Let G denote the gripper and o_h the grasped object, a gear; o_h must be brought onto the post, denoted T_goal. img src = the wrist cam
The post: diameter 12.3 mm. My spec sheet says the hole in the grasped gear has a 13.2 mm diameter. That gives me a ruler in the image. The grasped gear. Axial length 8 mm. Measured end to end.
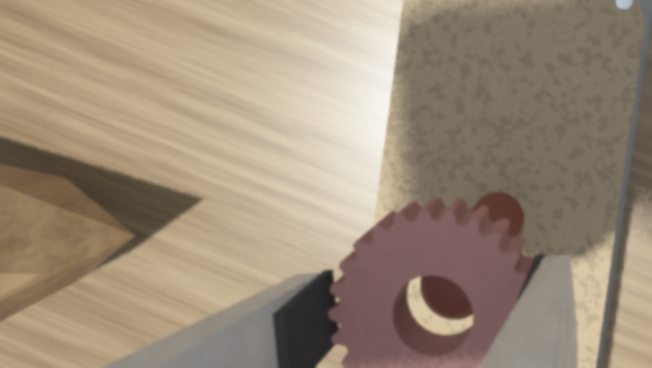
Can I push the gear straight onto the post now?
Yes. It's lined up and straight, so push it straight on.
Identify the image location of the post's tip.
(451, 288)
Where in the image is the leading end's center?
(445, 296)
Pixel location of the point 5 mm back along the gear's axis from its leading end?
(437, 307)
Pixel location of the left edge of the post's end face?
(425, 288)
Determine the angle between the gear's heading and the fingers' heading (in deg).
0°
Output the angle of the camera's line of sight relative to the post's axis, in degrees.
24°
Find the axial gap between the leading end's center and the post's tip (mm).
3.8 mm
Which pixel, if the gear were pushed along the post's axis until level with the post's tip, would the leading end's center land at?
(450, 288)
